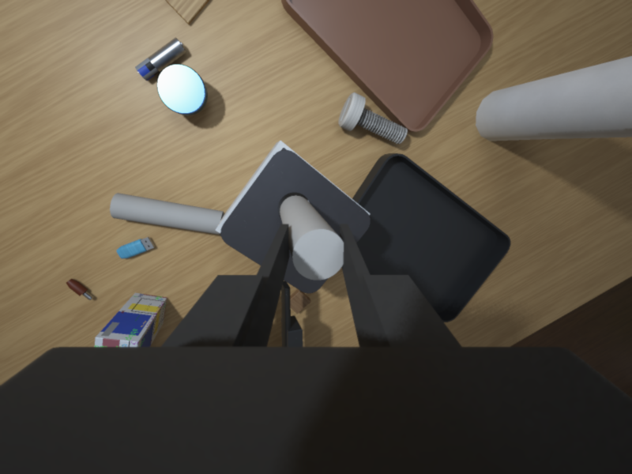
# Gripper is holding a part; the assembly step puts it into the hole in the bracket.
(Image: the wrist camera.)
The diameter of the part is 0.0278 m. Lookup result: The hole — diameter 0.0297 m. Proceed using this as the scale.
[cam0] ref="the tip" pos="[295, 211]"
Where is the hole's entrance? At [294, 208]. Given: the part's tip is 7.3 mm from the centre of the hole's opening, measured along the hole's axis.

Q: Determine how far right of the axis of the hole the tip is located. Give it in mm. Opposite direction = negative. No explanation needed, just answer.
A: 0.4

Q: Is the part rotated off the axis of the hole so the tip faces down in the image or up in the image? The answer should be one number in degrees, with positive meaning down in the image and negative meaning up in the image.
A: 0
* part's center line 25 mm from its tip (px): [299, 217]
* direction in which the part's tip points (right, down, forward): [-0.18, -0.29, 0.94]
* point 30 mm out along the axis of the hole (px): [298, 216]
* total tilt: 0 degrees
